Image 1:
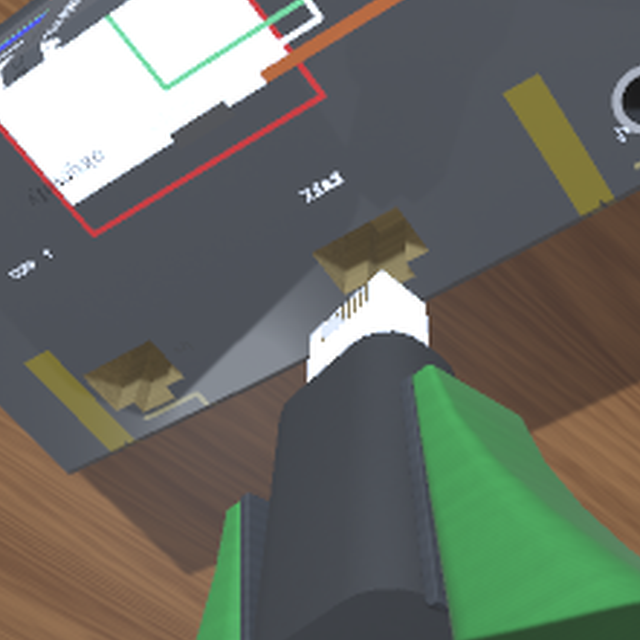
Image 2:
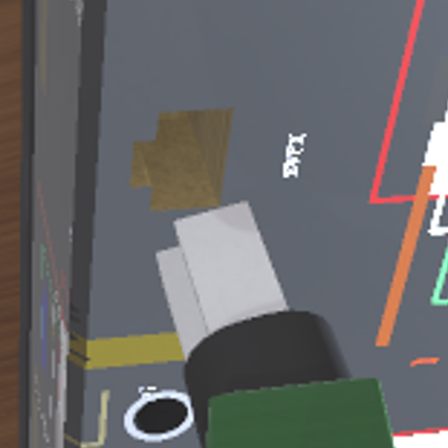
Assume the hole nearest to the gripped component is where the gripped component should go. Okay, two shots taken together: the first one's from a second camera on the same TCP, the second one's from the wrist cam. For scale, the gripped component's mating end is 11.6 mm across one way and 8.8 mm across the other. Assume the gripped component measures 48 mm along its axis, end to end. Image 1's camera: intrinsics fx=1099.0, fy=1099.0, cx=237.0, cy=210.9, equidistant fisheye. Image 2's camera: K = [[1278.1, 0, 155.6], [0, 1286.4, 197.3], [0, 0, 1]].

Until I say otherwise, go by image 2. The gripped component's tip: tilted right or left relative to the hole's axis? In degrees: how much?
0°
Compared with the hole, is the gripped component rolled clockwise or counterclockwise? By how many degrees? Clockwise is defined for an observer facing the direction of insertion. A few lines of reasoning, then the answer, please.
Across its tip, its midline runs from x=171, y=265 to x=264, y=240
Matched to the hole, that would run from x=170, y=257 to x=264, y=248
So it's rolled about 14° counterclockwise
=> Counterclockwise, 14°
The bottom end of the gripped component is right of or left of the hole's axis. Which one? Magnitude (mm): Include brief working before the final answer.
Tip at x=218, y=252, hole at x=190, y=161
Gap along the axis ≈ 13.3 mm
Pushed straight in, it lands at x=187, y=160
Its miss has a component of 2.8 px left
Scale that way ≈ 10.21 px/mm
Offset = 2.8 / 10.21 = 0.3 mm
=> Left, 0.3 mm
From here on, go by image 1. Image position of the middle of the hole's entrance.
x=370, y=251
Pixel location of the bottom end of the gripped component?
x=367, y=318
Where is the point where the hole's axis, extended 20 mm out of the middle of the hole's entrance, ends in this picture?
x=364, y=353
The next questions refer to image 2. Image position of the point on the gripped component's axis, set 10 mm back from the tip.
x=247, y=337
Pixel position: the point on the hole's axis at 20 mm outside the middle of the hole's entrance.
x=239, y=306
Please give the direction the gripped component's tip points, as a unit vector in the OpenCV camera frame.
[-0.21, -0.68, 0.70]
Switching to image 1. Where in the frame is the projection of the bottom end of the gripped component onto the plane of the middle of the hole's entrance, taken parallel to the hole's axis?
x=371, y=253
